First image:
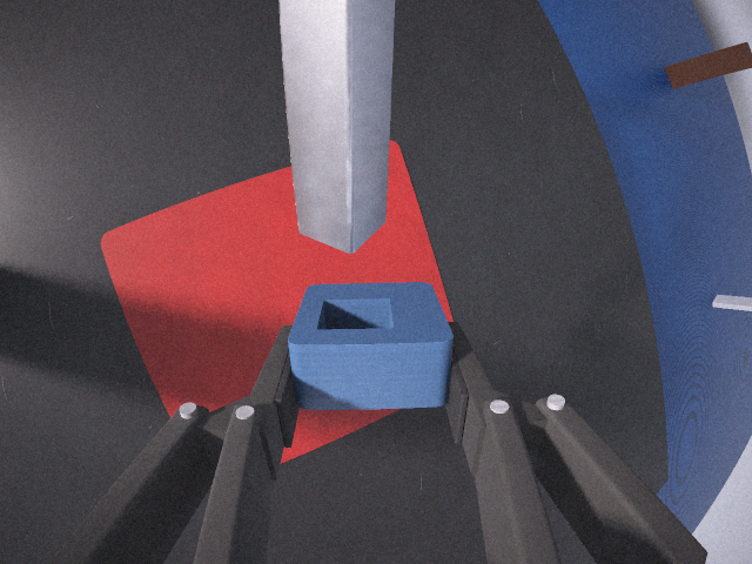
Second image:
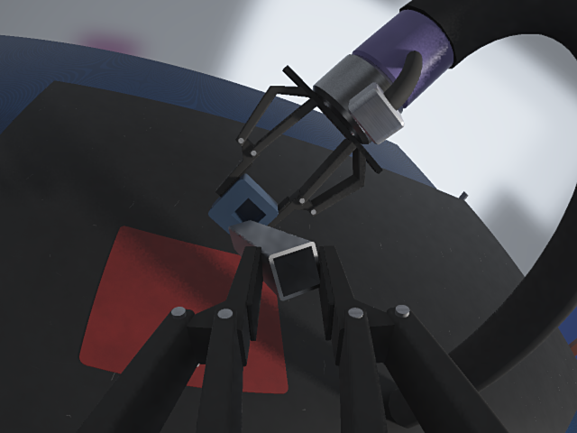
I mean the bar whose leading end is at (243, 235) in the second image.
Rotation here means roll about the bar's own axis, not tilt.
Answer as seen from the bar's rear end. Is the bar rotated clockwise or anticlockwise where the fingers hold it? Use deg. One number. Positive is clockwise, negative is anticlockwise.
-14
